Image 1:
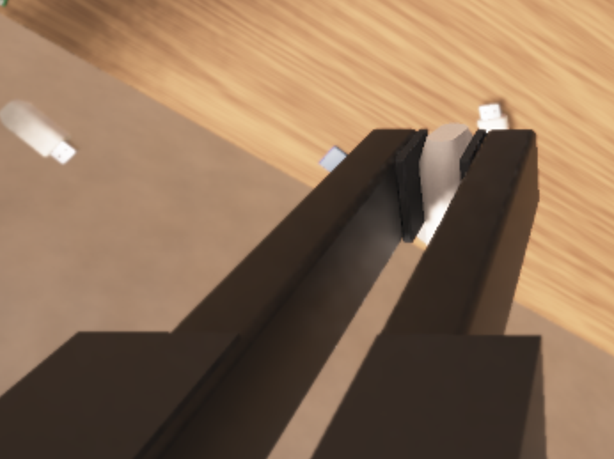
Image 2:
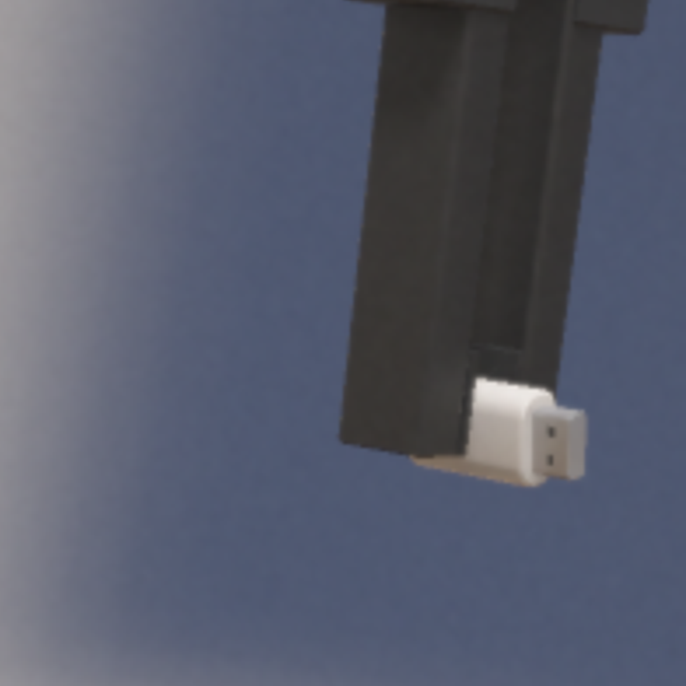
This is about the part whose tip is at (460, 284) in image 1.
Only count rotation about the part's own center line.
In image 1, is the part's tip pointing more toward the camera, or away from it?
away
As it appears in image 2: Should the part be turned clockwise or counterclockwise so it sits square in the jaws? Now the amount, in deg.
11° clockwise
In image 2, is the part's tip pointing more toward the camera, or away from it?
toward
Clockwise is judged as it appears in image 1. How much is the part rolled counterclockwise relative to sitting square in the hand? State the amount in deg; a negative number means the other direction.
-11
